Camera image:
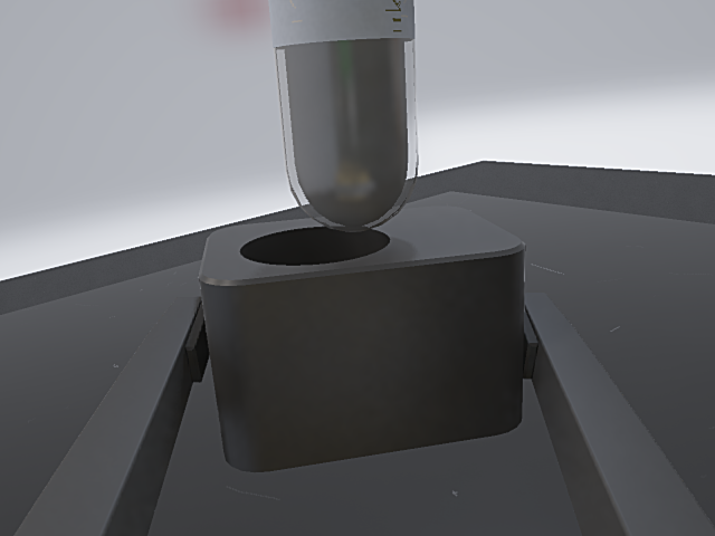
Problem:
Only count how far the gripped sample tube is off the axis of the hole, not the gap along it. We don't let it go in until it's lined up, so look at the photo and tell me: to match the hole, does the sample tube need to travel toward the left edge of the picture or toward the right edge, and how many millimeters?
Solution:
Toward the left edge, 7 mm
